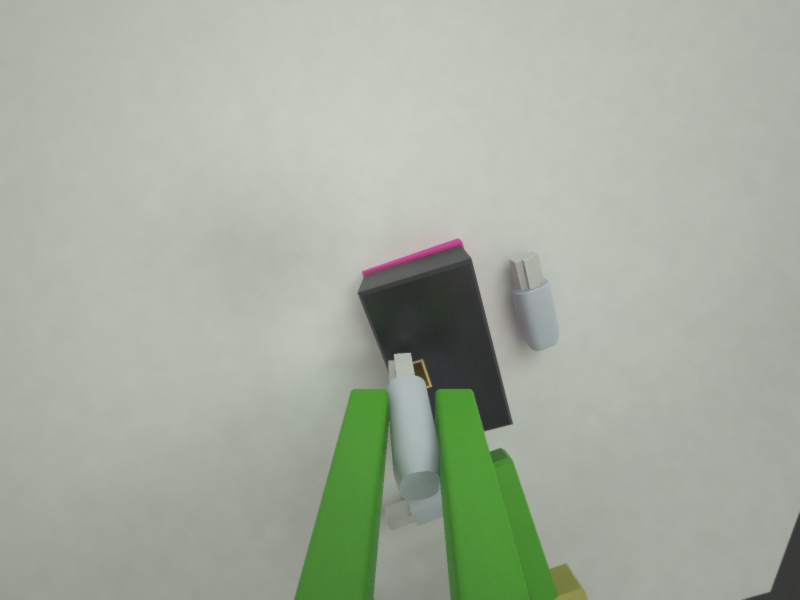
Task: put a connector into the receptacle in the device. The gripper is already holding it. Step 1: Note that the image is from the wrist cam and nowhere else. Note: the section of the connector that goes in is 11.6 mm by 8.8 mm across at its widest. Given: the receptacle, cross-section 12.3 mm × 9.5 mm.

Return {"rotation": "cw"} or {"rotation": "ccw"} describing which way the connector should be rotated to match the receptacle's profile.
{"rotation": "ccw"}
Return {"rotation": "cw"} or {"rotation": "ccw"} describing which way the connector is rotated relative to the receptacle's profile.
{"rotation": "cw"}
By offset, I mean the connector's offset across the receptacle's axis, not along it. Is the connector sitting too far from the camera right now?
No
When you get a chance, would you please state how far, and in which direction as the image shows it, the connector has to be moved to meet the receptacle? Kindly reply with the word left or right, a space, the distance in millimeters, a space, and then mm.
right 6.0 mm
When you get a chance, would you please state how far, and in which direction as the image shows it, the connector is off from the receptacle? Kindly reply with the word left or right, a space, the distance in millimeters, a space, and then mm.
left 6.0 mm
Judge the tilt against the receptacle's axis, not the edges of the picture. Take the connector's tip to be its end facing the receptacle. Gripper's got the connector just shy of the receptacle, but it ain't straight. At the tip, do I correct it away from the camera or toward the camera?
Away
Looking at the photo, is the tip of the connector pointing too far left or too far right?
It's pointing too far left.
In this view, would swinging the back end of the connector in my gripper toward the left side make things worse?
No
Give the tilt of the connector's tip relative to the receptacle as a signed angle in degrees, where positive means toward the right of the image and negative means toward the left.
-6°
